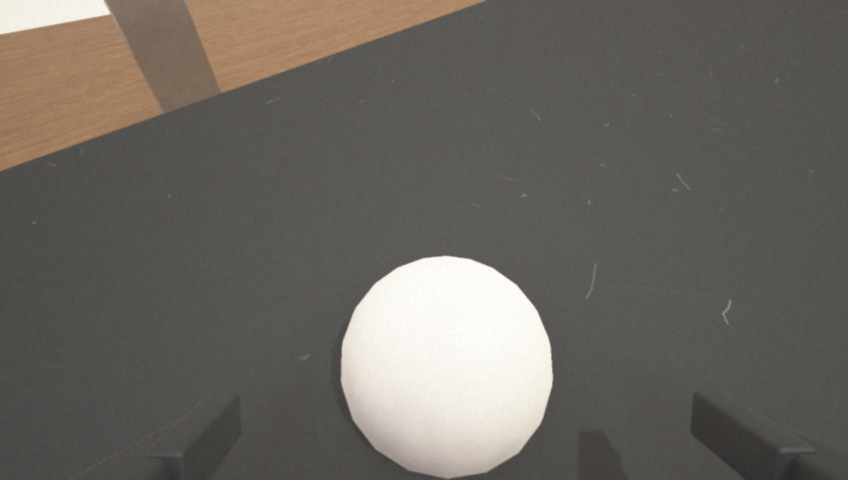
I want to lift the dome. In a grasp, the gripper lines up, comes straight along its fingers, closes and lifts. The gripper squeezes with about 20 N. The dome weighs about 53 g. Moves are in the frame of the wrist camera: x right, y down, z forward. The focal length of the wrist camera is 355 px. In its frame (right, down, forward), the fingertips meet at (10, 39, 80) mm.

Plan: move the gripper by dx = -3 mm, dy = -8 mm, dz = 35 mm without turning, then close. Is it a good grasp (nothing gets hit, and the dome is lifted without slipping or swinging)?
Yes

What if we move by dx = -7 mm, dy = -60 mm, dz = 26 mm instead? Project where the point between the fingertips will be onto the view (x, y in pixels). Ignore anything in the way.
(433, 170)

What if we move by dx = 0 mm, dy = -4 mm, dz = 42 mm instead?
(452, 342)

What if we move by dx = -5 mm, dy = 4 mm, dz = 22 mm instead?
(441, 388)

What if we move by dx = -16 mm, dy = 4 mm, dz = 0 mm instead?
(398, 429)

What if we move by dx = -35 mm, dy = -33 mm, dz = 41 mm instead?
(351, 258)

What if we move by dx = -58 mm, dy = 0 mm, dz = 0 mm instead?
(209, 413)
